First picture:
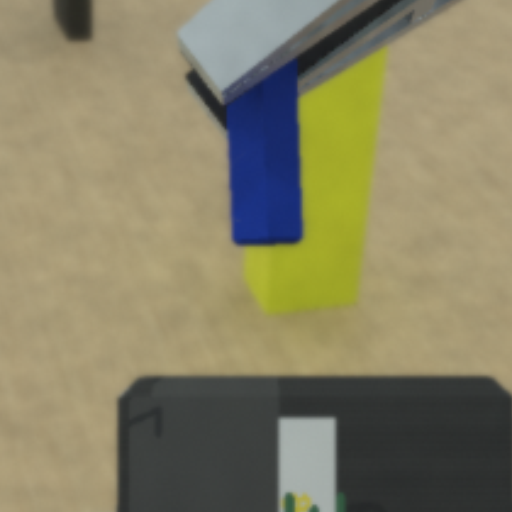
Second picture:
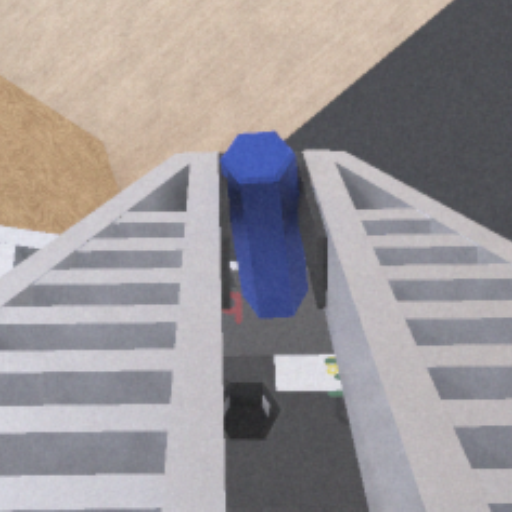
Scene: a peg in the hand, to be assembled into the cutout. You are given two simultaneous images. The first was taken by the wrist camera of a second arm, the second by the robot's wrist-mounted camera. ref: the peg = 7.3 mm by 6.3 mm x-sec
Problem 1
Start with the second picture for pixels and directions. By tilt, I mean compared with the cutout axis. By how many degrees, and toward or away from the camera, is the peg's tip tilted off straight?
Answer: 1.8 degrees, toward the camera.
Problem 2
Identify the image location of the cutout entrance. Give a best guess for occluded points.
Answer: (247, 408)
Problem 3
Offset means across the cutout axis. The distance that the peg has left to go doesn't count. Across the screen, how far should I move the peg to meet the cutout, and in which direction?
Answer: 3 mm to the left
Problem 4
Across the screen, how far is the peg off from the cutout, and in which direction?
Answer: 3 mm to the right
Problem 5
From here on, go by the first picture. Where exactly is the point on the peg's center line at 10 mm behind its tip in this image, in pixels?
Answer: (263, 131)
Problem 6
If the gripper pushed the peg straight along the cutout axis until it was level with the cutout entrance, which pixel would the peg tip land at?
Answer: (267, 381)
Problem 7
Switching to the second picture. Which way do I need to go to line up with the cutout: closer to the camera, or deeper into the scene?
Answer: Closer to the camera.
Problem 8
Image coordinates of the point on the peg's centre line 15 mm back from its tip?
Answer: (264, 212)
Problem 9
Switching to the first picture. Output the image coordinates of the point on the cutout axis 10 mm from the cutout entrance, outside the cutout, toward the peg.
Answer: (351, 264)
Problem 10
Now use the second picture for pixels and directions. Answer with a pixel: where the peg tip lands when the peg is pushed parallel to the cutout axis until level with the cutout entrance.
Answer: (272, 349)
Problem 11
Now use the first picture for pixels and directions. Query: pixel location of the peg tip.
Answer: (267, 244)
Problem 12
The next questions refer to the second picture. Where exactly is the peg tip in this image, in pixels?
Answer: (275, 294)
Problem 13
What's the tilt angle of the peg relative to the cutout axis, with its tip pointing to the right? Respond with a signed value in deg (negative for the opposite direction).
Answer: +5.9
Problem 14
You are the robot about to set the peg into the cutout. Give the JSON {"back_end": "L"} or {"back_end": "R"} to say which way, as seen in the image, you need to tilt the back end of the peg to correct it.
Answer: {"back_end": "R"}
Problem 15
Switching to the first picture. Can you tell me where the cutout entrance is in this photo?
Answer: (352, 379)
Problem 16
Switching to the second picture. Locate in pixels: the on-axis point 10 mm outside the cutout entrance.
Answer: (248, 365)
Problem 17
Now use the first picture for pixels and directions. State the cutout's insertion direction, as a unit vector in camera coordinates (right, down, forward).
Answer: [0.00, 1.00, -0.07]
